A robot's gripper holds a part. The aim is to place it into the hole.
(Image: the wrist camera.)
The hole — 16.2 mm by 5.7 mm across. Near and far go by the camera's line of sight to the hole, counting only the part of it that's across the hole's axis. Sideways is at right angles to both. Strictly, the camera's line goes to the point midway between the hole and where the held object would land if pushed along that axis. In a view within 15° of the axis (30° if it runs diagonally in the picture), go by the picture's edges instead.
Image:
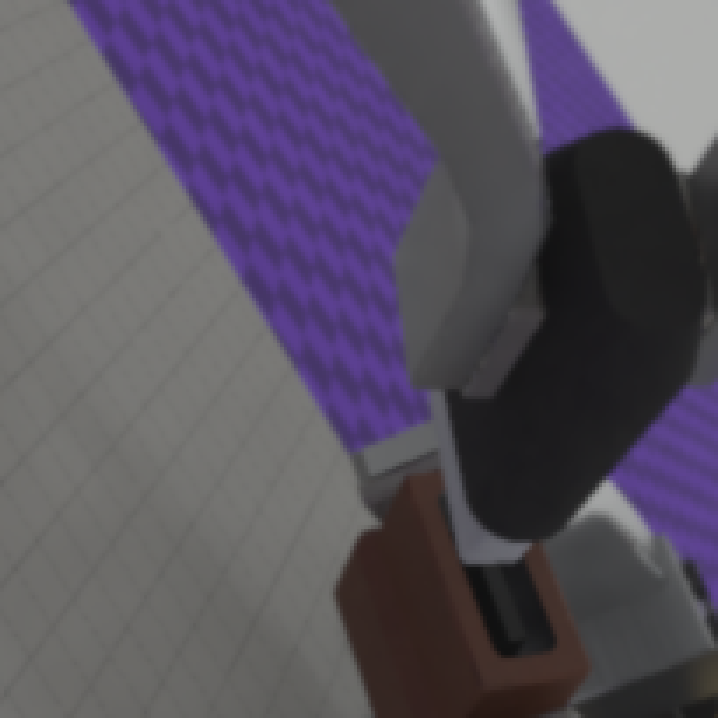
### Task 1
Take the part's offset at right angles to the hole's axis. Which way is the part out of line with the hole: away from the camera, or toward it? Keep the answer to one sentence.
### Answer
It is out of line away from the camera.
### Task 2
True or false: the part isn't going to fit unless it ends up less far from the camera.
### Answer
True
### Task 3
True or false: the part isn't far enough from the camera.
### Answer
False
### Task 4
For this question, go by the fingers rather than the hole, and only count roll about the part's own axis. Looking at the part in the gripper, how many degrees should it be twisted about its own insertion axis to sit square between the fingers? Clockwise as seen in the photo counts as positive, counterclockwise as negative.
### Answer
3°
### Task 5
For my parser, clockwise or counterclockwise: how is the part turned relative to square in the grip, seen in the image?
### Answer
counterclockwise
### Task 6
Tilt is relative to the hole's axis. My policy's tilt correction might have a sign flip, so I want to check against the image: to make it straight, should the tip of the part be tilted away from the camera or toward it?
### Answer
The tip should be tilted toward the camera.
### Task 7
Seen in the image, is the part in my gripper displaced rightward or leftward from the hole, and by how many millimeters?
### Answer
Leftward, 5.3 mm
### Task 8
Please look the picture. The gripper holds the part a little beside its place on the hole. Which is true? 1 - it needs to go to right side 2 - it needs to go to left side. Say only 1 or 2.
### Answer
1
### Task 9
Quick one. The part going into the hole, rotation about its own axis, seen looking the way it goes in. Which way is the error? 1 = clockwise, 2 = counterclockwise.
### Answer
1
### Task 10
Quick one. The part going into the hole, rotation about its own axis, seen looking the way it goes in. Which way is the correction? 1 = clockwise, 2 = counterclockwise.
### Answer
2
